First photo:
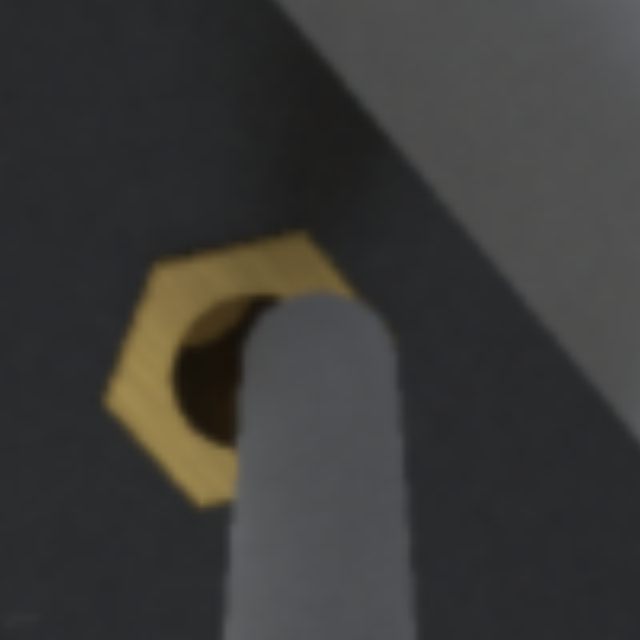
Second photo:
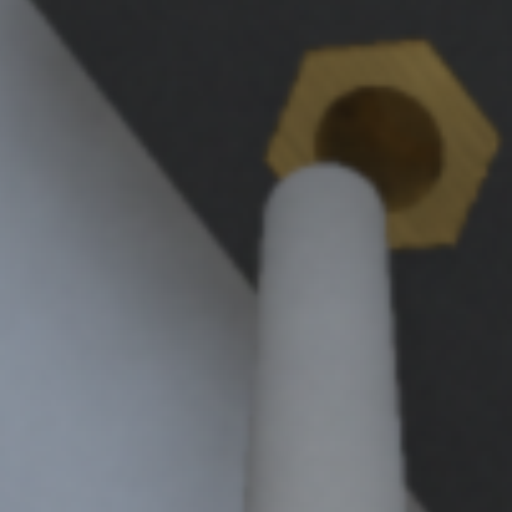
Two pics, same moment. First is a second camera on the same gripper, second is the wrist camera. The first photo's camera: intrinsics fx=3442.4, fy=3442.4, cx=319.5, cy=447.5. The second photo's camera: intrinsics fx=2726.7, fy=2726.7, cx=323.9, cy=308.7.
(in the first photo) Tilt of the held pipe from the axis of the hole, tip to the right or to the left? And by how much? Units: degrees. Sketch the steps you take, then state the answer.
Tip at (320, 365)
30 mm back along its center line: (320, 519)
If it were straight, that would be at (437, 518)
The difference has a component of 114.4 px to the left
At about 16.48 px/mm, that's 114.4 / 16.48 = 6.9 mm
Its back end leans asin(6.9 / 30) = 13° that way, so its tip points to the right
Answer: Right, 13 deg
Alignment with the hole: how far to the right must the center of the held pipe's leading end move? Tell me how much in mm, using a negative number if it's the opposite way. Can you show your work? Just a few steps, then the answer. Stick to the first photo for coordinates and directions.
Tip at (320, 365), hole at (252, 372)
Gap along the axis ≈ 10.5 mm
Pushed straight in, it lands at (285, 319)
Its miss has a component of 33.5 px to the right
Scale that way ≈ 13.98 px/mm
Offset = 33.5 / 13.98 = 2.4 mm
Answer: -2.4
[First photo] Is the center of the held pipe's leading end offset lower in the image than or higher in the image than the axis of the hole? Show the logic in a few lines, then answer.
Tip at (320, 365), hole at (252, 372)
Gap along the axis ≈ 10.5 mm
Pushed straight in, it lands at (285, 319)
Its miss has a component of 50.6 px toward the top of the picture
Scale that way ≈ 13.6 px/mm
Offset = 50.6 / 13.6 = 3.7 mm
Answer: Higher
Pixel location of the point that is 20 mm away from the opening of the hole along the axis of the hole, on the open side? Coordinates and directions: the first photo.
(318, 466)
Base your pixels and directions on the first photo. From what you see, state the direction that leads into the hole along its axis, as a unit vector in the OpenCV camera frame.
[-0.23, -0.32, 0.92]
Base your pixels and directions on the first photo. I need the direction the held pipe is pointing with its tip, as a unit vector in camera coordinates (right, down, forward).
[0.00, -0.33, 0.95]
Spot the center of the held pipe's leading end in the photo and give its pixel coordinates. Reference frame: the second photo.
(324, 222)
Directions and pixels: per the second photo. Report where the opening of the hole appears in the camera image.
(378, 150)
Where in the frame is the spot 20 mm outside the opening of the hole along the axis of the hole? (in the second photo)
(326, 213)
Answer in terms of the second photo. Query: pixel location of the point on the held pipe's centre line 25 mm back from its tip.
(324, 320)
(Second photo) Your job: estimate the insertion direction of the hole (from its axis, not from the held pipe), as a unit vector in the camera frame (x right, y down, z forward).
[0.23, -0.31, 0.92]
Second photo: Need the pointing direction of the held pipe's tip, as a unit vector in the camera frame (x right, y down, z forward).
[0.00, -0.33, 0.95]
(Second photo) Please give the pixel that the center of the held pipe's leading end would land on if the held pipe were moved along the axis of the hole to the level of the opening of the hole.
(351, 189)
